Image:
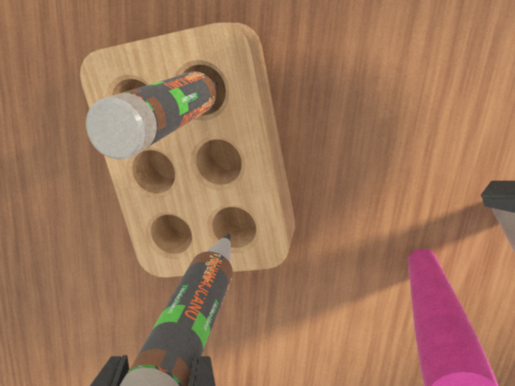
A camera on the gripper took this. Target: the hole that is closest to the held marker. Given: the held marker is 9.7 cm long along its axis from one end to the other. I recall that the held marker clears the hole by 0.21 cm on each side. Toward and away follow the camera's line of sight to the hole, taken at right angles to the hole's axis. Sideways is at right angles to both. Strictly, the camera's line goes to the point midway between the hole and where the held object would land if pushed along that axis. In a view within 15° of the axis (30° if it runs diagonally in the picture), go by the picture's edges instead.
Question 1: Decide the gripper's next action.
Tilt the held marker's back end 2 degrees to the left, pivoting on its leading end. Then slide it straight in.
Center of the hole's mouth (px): (233, 229)
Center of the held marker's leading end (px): (228, 235)
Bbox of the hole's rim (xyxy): [211, 208, 255, 249]
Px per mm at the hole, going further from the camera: 1.9
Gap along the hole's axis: 7.5 mm
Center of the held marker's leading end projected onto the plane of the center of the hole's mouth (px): (232, 228)
